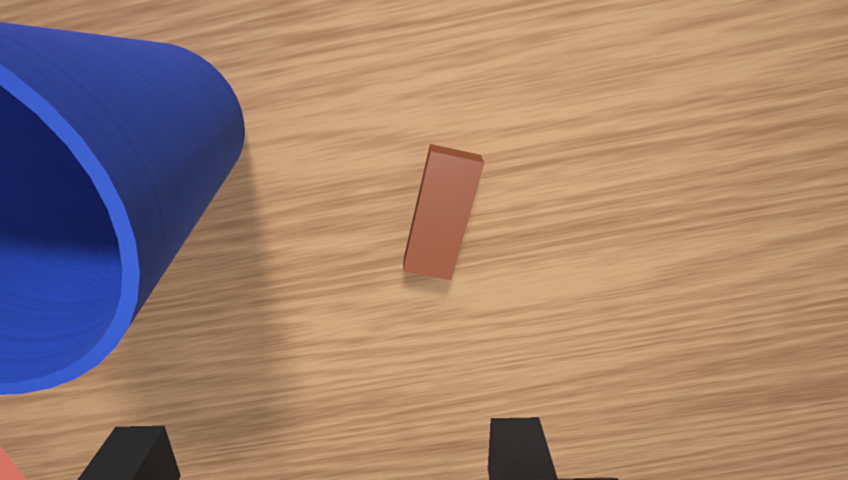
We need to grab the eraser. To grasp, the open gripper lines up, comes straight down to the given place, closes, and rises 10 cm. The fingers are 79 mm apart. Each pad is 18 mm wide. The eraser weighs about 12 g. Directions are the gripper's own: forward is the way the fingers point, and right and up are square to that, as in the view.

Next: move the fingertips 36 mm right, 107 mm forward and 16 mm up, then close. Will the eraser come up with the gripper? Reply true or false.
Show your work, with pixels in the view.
Open fingertips: [357, 221] and [538, 217]
Their height above the table: 8 mm
Way in: clear.
The fingers overlap it by 4 mm from their tips.
Width at the pads: 25 mm
Once gripped, the pads press on it head-on.
Weight: about 12 g
Center of mass: [440, 214], 2 mm horizontally from the middle of where it's gripped
The pads can hold that.
Answer: true

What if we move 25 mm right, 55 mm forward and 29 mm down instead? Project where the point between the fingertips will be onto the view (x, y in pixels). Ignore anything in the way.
[427, 382]

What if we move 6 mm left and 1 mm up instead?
[309, 443]
